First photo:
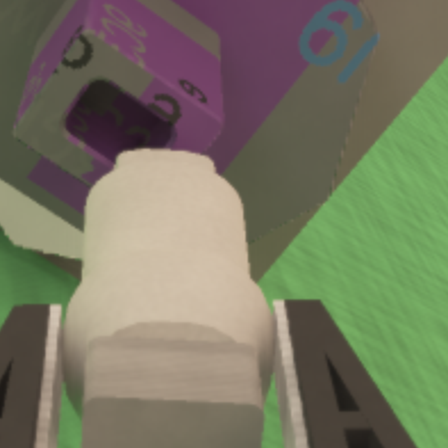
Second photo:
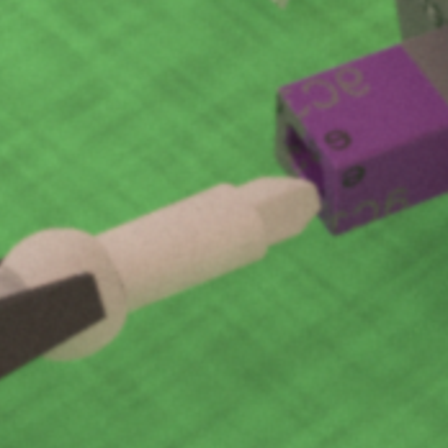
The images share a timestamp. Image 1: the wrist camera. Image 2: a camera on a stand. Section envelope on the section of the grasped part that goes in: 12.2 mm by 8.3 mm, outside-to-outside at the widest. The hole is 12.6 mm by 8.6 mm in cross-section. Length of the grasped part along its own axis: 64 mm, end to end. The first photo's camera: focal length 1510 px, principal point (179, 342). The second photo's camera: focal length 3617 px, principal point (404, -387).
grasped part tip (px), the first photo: (163, 166)
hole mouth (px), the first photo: (118, 130)
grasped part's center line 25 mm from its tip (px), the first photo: (165, 255)
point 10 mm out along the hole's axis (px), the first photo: (114, 160)
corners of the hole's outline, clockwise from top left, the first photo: (96, 76), (177, 131), (139, 182), (58, 128)
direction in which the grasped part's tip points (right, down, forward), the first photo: [-0.02, -0.50, 0.86]
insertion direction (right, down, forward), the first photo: [0.00, -0.49, 0.87]
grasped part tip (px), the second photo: (309, 193)
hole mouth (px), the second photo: (304, 162)
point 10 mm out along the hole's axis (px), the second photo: (252, 182)
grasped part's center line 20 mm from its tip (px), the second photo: (204, 236)
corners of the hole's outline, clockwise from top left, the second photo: (287, 121), (323, 169), (321, 204), (286, 156)
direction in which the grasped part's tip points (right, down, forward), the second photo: [0.85, -0.28, 0.44]
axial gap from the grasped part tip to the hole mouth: 2.8 mm
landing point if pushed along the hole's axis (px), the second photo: (324, 188)
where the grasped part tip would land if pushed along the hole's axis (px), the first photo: (163, 157)

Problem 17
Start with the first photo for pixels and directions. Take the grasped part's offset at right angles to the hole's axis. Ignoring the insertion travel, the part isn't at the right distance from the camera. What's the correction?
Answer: Bring it closer to the camera.

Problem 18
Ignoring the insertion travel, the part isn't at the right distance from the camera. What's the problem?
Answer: It's too far from the camera.

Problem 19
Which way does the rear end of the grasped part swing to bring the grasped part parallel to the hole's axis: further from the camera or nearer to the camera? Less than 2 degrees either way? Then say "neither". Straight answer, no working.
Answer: neither

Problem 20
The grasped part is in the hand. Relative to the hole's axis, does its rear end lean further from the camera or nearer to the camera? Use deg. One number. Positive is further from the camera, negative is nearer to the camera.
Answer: +1

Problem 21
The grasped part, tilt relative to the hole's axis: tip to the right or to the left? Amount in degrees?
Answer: 1 degree left

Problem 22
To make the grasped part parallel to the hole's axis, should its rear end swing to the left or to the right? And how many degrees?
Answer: 1 degree left

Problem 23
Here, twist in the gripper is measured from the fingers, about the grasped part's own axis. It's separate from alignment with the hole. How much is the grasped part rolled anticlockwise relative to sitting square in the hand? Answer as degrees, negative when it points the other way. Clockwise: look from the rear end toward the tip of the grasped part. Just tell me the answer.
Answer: -5

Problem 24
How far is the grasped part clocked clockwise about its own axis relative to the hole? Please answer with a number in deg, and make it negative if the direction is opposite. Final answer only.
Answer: -32

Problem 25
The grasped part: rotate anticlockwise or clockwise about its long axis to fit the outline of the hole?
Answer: clockwise

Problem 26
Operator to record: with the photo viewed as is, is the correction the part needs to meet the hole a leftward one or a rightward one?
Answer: Leftward

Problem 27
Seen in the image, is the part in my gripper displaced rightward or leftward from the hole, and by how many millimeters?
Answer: Rightward, 6.1 mm

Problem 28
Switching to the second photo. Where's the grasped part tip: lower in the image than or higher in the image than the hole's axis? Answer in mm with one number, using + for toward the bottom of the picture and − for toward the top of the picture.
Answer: +5.1
